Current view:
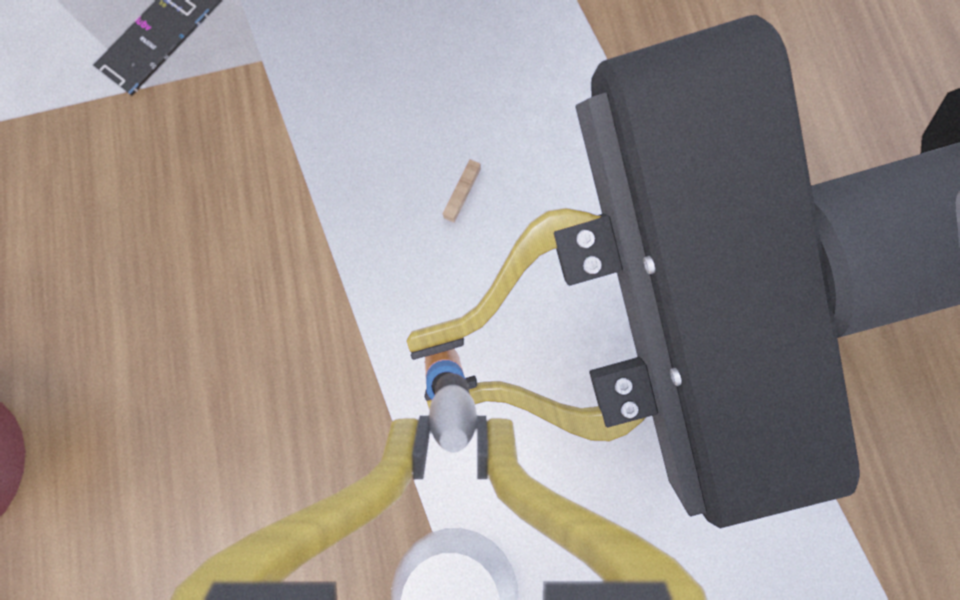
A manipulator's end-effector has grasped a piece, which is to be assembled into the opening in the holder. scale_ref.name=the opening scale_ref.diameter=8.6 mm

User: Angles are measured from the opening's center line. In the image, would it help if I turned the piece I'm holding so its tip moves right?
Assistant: No
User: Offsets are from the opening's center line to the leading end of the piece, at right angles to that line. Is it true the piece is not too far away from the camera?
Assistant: Yes
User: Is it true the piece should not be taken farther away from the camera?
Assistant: No
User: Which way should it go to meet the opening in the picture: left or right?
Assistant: Left
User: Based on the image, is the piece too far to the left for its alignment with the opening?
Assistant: No
